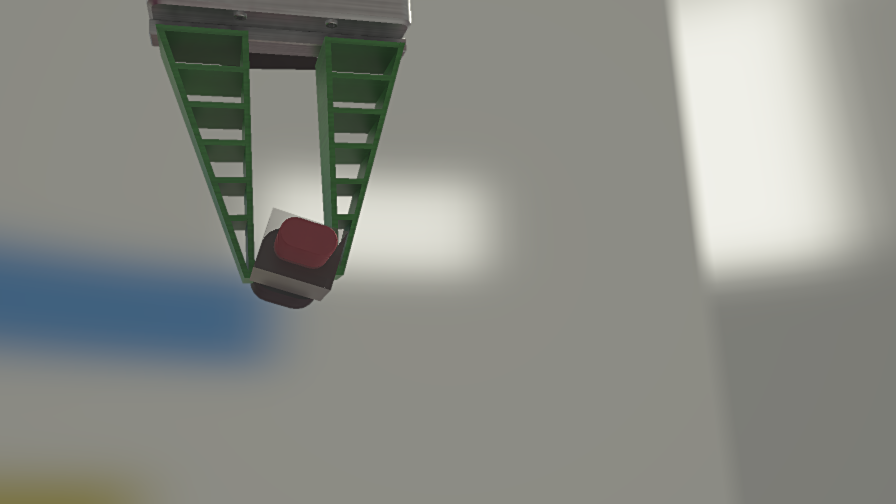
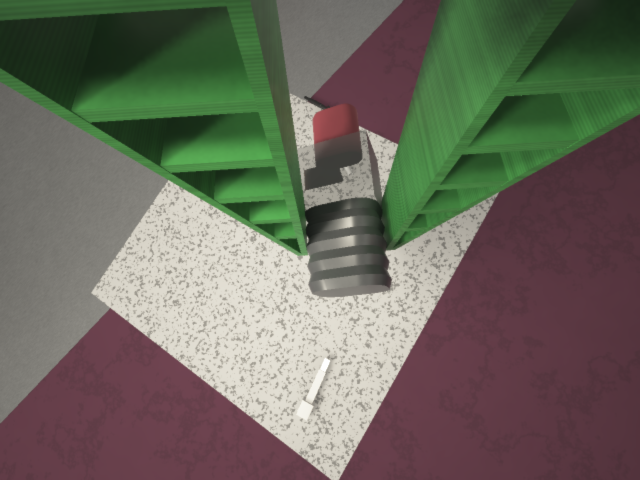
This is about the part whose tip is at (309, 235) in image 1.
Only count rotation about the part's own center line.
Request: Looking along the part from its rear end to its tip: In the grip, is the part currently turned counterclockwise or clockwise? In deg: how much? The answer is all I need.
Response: Counterclockwise, 19°

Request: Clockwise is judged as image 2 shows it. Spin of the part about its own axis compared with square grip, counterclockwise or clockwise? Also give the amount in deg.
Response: Counterclockwise, 19°

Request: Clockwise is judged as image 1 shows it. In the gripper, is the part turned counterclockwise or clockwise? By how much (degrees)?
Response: Clockwise, 19°

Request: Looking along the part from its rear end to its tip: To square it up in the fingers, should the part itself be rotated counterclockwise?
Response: No
